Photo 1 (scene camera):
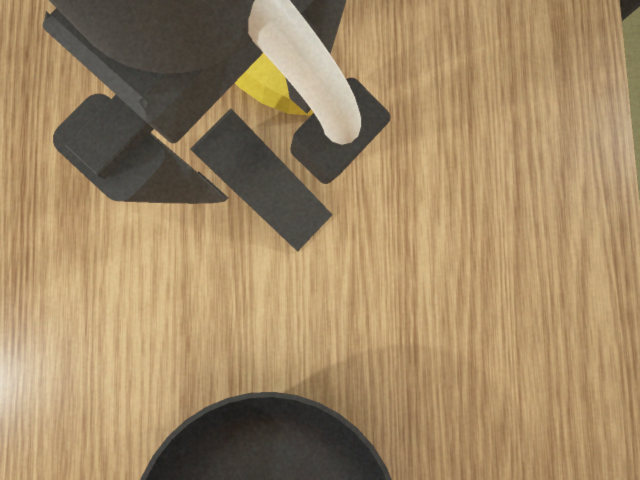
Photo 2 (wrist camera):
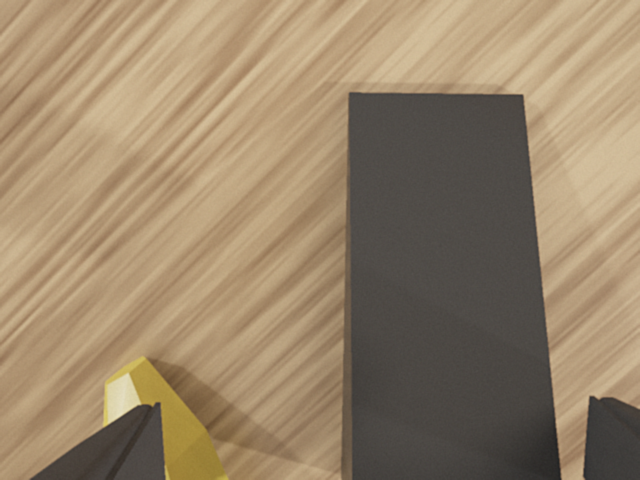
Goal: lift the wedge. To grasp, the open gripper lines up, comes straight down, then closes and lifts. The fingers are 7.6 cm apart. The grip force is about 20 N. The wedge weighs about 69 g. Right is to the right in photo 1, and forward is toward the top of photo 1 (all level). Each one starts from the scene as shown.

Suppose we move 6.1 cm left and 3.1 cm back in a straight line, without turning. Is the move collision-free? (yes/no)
no

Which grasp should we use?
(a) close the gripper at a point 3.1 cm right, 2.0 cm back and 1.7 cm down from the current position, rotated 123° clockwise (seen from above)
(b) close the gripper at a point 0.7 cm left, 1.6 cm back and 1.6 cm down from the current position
(b)

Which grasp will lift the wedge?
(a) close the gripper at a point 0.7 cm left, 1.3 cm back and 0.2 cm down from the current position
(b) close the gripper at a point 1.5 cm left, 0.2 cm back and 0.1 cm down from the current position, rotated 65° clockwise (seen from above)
(a)

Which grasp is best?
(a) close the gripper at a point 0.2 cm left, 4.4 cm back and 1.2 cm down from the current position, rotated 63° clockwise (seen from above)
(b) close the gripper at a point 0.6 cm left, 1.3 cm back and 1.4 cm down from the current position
(b)

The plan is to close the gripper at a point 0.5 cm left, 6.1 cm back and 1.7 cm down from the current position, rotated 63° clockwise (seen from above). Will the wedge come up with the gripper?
No.

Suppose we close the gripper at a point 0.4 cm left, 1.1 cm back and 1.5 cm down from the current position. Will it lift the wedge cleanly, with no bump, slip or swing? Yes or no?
Yes

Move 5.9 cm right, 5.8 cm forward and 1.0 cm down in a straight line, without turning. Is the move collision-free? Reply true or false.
false

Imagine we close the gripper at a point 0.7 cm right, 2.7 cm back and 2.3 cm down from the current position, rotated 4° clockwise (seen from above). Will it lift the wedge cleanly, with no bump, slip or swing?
Yes.

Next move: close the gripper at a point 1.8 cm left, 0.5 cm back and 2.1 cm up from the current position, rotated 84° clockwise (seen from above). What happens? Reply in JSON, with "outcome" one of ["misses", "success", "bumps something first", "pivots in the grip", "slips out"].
{"outcome": "misses"}

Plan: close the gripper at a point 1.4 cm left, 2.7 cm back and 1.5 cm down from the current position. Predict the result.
It's held firmly, and lifts cleanly.
